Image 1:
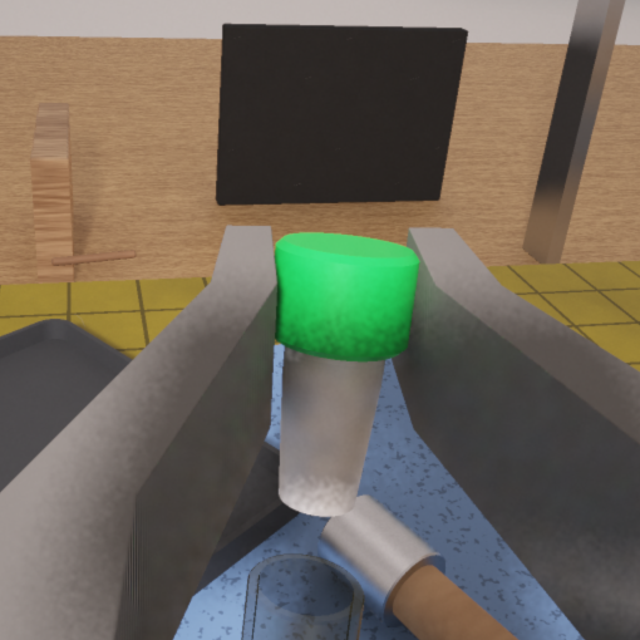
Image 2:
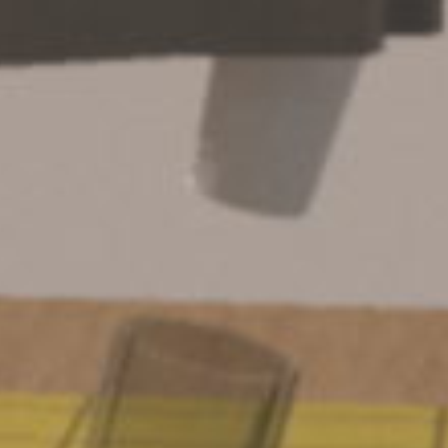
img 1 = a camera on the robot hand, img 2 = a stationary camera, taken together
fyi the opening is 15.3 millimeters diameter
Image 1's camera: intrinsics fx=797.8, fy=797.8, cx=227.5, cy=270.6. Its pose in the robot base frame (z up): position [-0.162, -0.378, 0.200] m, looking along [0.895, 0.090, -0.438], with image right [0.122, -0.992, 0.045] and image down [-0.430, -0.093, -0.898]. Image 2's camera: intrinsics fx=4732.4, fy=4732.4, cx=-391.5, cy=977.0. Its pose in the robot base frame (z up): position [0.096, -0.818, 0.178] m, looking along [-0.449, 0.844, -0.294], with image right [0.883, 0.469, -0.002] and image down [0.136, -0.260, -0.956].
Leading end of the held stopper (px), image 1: (316, 497)
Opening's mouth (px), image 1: (305, 585)
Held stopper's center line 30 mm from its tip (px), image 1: (339, 309)
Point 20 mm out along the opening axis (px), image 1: (320, 469)
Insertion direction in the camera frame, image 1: [-0.09, 0.97, 0.21]
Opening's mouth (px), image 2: (208, 347)
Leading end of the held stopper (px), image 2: (248, 197)
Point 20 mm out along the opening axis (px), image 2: (261, 151)
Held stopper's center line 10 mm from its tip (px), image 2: (275, 97)
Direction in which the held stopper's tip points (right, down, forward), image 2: [-0.21, 0.89, 0.41]
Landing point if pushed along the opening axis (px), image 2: (207, 347)
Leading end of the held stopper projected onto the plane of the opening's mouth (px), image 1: (305, 585)
